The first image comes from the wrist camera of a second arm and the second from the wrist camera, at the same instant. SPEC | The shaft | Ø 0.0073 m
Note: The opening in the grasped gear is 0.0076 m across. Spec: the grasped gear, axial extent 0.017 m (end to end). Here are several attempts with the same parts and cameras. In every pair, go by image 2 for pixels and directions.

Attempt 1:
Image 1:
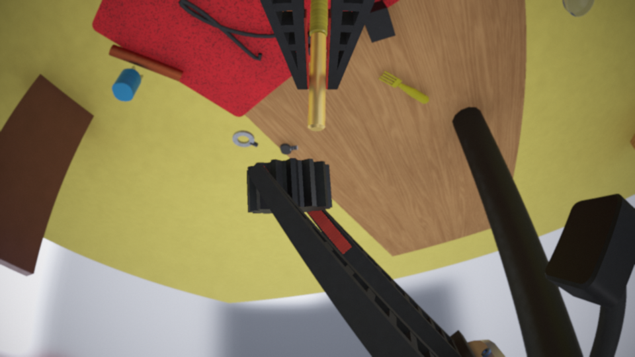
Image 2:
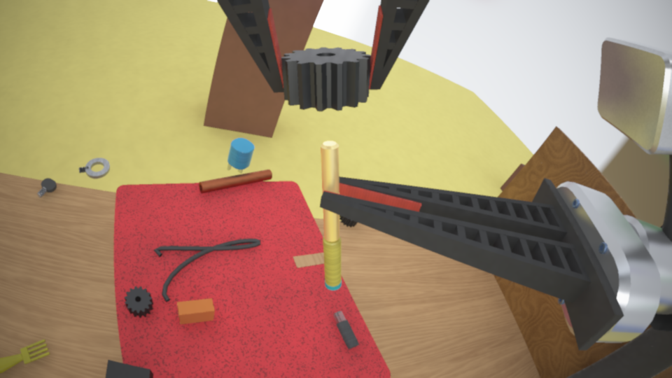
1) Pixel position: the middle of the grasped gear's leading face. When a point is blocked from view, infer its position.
(326, 96)

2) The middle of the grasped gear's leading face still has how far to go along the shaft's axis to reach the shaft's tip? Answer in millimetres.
16 mm

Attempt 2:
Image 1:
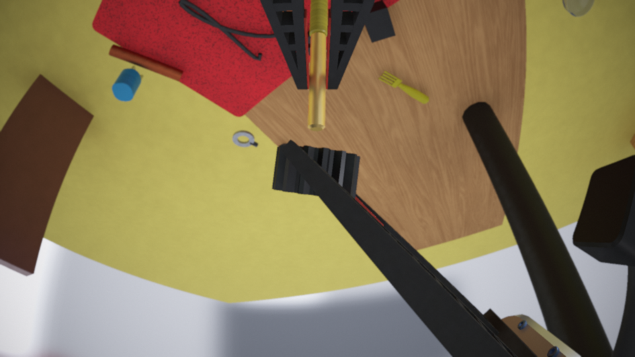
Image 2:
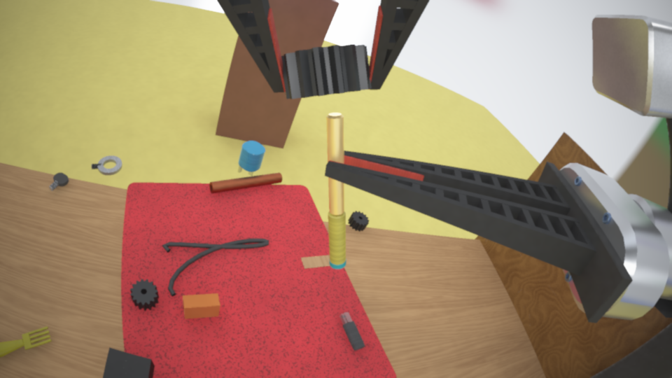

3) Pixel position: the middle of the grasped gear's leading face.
(328, 92)

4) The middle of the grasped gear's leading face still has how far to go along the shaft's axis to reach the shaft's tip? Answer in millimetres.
9 mm

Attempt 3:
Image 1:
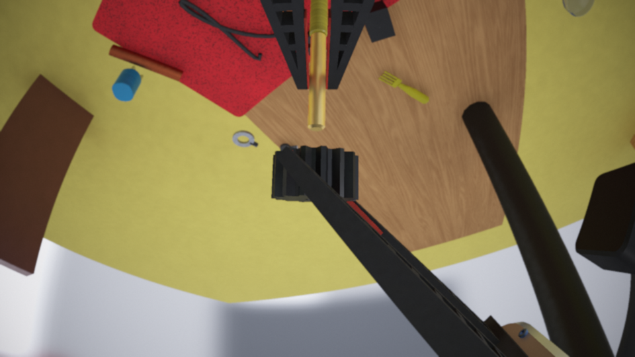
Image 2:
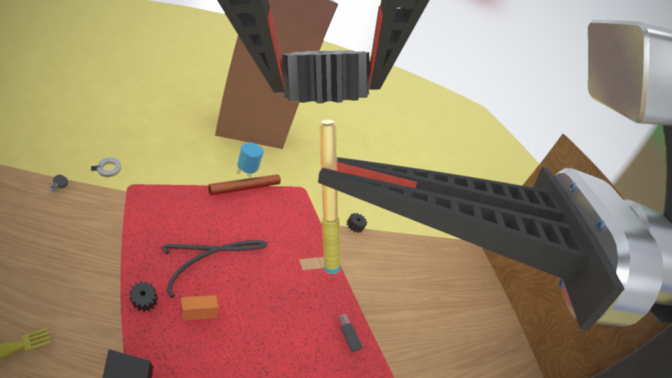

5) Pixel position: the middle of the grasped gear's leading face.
(326, 94)

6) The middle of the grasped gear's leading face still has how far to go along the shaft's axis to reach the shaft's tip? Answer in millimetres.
12 mm

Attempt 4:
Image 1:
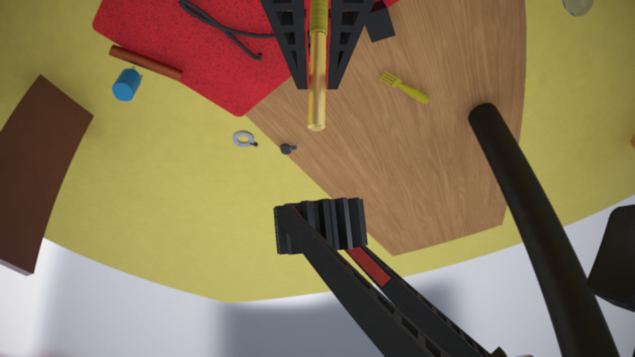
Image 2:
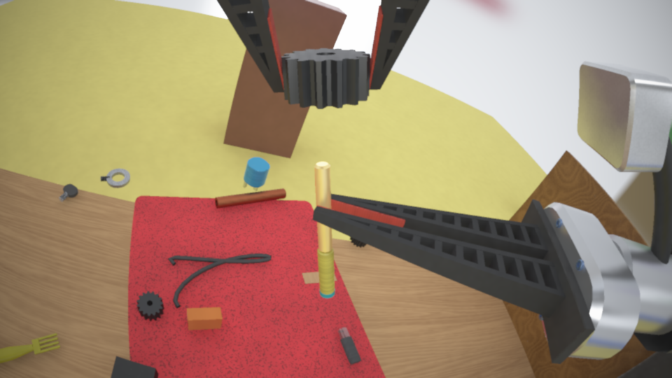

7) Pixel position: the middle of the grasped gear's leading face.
(326, 95)

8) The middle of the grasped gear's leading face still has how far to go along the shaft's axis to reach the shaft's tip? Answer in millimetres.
31 mm

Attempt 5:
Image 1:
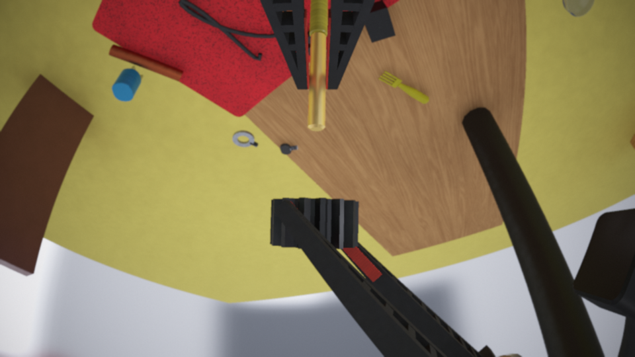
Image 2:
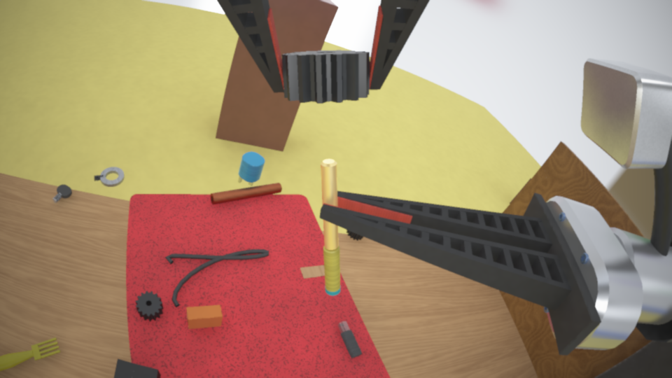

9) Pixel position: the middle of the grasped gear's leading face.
(326, 94)

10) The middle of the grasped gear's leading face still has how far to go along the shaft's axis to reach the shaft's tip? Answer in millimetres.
30 mm
